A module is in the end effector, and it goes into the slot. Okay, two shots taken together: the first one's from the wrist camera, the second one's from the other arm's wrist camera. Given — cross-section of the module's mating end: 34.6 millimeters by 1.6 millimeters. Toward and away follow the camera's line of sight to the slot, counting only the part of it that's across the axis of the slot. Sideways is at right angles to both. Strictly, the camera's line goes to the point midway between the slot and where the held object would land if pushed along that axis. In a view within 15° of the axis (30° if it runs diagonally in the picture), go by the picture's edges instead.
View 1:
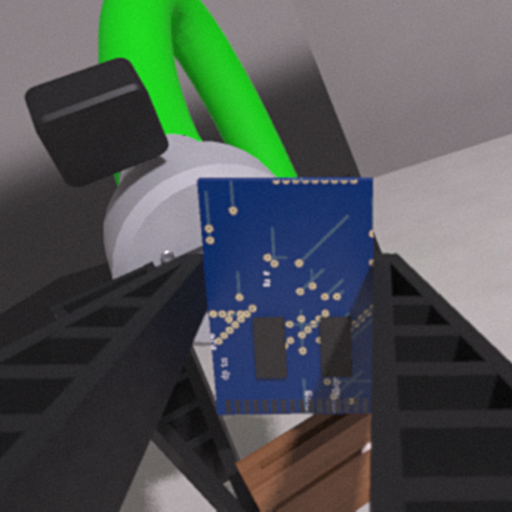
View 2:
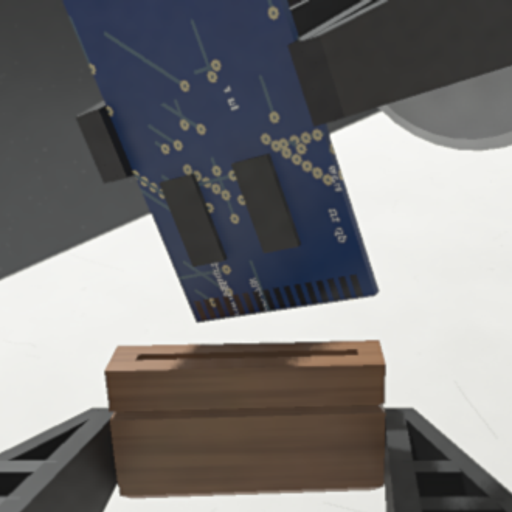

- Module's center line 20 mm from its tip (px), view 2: (238, 189)
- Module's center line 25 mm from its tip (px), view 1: (291, 310)
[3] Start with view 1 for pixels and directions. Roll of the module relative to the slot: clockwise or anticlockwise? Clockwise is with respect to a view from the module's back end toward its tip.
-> Clockwise
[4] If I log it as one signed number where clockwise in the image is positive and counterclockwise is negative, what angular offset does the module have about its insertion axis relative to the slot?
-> 29°
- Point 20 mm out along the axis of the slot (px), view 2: (242, 233)
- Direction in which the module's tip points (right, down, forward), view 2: [0.30, 0.88, 0.38]
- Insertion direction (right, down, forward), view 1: [0.27, 0.86, 0.42]
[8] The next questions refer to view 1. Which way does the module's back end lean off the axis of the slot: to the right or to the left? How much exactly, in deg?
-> 18° right
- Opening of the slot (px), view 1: (328, 422)
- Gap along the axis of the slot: 7.6 mm
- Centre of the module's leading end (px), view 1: (296, 412)
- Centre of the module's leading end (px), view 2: (282, 309)
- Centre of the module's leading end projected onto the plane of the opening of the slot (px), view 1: (307, 437)
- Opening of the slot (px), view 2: (248, 354)
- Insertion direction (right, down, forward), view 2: [-0.01, 0.92, 0.40]
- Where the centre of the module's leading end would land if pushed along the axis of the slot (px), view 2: (284, 353)
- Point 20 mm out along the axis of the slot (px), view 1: (300, 354)
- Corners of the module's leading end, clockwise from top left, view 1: (218, 411), (374, 409), (374, 413), (217, 415)
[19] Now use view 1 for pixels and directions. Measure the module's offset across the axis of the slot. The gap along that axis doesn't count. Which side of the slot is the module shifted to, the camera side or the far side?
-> The camera side, 1.4 mm.
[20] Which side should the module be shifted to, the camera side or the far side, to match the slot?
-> The far side, 1.4 mm.
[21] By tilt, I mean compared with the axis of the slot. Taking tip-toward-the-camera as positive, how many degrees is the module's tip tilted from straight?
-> 2 degrees
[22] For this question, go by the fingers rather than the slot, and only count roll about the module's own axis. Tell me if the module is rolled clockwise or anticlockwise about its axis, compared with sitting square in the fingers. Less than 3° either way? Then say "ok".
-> ok
